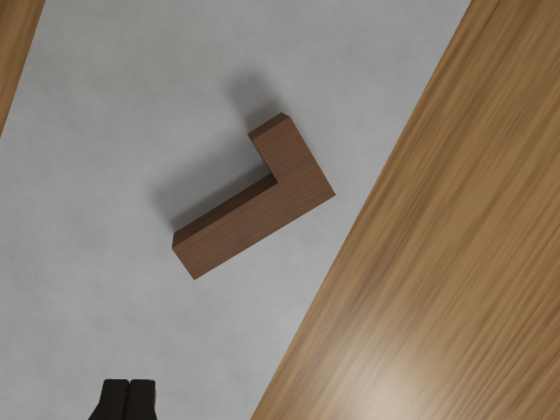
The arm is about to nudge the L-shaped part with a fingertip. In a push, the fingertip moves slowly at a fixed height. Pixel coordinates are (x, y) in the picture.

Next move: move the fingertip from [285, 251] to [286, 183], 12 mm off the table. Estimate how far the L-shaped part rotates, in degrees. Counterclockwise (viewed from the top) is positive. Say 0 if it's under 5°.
17
